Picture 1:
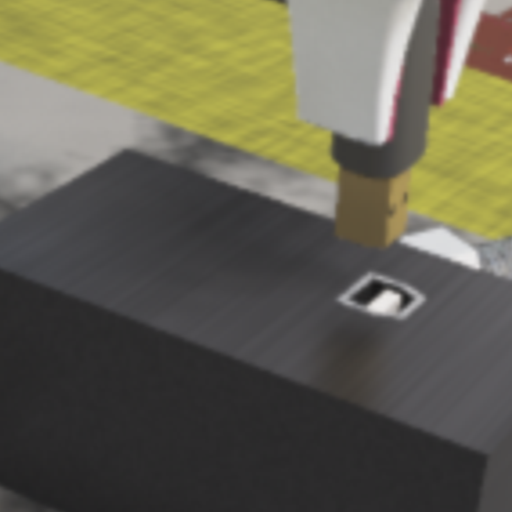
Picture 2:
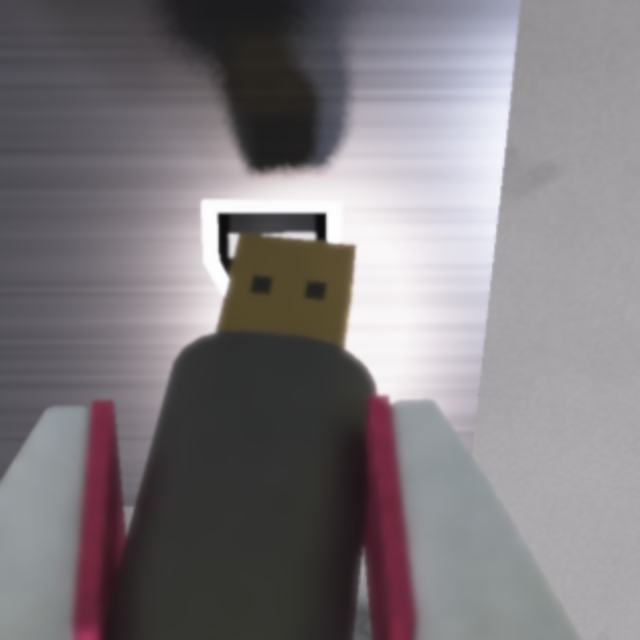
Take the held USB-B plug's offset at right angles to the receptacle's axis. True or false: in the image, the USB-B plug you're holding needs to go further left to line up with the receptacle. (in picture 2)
True

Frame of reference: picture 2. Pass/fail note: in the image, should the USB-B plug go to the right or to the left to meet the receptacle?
To the left

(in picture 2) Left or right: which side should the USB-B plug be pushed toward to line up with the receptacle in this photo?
left

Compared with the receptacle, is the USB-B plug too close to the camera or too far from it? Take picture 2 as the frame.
Too close

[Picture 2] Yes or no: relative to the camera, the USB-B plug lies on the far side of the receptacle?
No

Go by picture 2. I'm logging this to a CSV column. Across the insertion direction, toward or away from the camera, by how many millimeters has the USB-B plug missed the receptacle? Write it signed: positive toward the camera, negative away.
3.8

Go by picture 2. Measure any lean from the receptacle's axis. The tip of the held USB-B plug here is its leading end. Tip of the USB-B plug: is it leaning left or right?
Right.

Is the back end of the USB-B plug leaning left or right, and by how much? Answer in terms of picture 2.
Left, 7°

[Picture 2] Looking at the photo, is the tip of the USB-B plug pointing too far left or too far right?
It's pointing too far right.
